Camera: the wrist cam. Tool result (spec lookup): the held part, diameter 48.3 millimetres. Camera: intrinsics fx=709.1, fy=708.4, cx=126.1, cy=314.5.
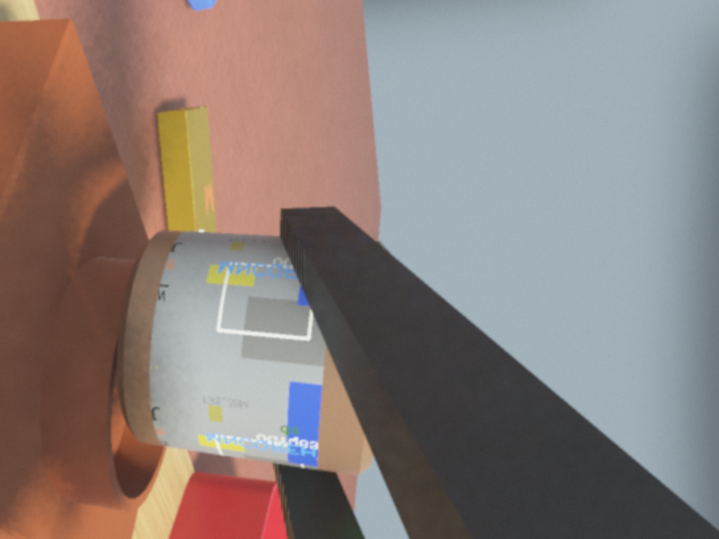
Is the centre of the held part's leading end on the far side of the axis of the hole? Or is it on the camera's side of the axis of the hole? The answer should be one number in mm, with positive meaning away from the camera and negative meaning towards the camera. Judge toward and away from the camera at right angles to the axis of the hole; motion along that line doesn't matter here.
-12

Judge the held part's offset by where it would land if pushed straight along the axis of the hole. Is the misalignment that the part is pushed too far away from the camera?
No

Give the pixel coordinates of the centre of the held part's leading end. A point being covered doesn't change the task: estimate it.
(149, 335)

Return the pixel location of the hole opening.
(149, 385)

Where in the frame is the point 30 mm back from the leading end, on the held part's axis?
(282, 349)

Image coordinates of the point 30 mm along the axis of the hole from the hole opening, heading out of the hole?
(273, 400)

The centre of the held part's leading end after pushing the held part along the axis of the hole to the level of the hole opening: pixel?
(141, 334)

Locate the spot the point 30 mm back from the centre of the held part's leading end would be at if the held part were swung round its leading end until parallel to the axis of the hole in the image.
(282, 348)
